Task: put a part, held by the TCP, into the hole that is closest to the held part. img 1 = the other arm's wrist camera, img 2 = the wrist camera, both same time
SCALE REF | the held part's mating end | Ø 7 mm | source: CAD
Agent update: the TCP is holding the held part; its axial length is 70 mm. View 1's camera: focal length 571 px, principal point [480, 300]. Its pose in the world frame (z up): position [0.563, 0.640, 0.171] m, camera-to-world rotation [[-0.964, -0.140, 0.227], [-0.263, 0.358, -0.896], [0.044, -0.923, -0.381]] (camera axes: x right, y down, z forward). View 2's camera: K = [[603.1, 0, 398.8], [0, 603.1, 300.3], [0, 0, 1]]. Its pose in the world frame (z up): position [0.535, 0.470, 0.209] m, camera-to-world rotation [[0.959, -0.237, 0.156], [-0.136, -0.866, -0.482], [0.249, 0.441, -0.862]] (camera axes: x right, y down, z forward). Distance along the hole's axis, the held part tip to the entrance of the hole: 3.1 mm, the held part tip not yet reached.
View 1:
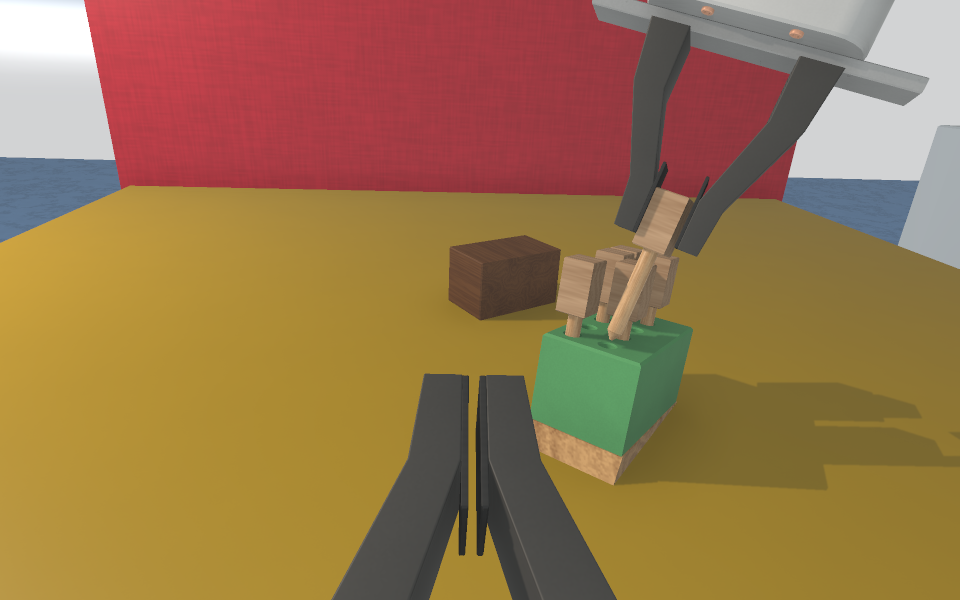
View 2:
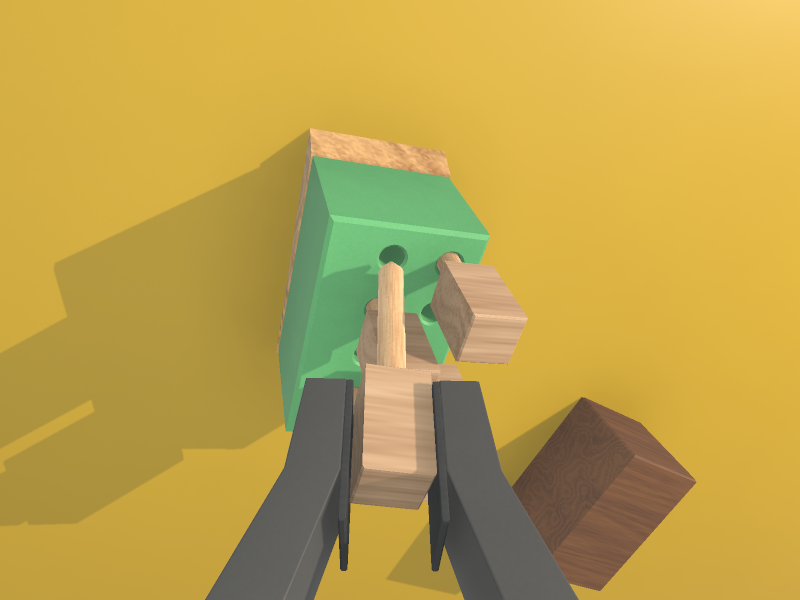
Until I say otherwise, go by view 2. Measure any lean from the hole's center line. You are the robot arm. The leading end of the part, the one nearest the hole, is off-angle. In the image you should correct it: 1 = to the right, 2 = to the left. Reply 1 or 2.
2
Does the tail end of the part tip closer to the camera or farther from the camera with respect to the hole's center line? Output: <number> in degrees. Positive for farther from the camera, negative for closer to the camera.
5
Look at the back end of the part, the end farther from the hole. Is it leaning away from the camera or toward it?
Away
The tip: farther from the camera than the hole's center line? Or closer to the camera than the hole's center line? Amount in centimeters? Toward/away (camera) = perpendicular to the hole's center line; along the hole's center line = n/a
Closer, 0.07 cm
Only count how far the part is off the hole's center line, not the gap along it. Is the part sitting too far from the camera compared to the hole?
No
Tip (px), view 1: [610, 339]
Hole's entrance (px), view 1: [607, 345]
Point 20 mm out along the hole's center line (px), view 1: [615, 303]
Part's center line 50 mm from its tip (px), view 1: [656, 237]
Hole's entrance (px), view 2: [392, 258]
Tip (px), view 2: [391, 263]
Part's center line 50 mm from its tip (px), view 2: [391, 408]
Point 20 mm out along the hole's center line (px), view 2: [408, 297]
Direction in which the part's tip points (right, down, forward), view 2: [-0.01, -0.69, 0.72]
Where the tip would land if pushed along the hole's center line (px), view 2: [388, 258]
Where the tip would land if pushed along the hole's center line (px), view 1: [609, 346]
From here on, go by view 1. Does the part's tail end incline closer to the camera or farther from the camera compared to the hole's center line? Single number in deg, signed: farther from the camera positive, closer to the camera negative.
8
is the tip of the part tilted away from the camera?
no
